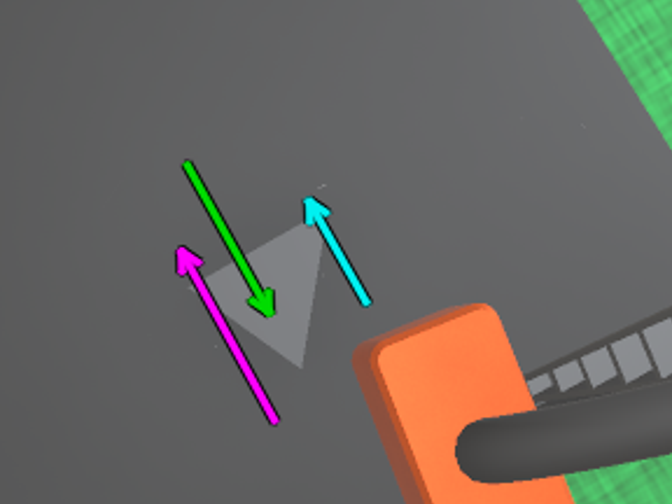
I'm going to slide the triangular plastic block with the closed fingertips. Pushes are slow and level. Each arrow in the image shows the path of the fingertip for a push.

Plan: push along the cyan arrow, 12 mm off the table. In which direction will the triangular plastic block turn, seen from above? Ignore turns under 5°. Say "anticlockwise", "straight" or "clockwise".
anticlockwise
